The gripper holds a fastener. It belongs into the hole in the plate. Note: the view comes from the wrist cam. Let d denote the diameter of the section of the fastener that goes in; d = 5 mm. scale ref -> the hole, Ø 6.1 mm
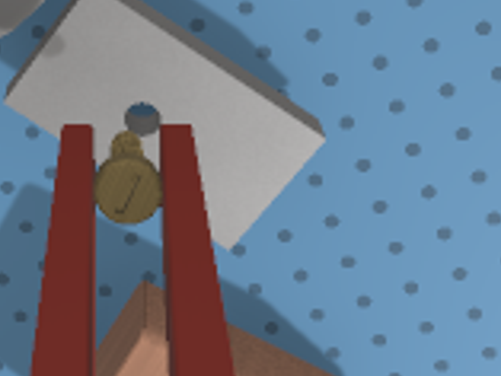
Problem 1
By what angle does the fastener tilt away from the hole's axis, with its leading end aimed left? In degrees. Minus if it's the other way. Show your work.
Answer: Leading end at [126, 145]
20 mm back along its center line: [127, 193]
If it were straight, that would be at [125, 211]
The difference has a component of 2.8 px right
At about 7.25 px/mm, that's 2.8 / 7.25 = 0.4 mm
Its tail end leans asin(0.4 / 20) = 1° that way, so its leading end points left
=> 1
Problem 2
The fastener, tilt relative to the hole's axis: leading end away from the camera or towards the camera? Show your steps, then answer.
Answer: If it were straight, the fastener would be seen about 27° from end-on
It's seen about 19° from end-on
Its tail end leans 27 - 19 = 8° towards the camera, so its leading end points away from the camera
=> away
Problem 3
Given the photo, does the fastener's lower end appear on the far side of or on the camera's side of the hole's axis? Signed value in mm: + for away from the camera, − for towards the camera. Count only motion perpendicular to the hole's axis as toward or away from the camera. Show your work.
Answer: Leading end at [126, 145], hole at [142, 119]
Gap along the axis ≈ 9.7 mm
Pushed straight in, it lands at [127, 118]
Its miss has a component of 0.7 px towards the camera
Scale that way ≈ 5.53 px/mm
Offset = 0.7 / 5.53 = 0.1 mm
=> -0.1
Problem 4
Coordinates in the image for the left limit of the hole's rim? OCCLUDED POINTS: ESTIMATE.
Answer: [124, 119]
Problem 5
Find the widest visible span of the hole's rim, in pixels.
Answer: 37
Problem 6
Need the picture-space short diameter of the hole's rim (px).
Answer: 33
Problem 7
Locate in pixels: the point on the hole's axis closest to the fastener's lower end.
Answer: [143, 146]
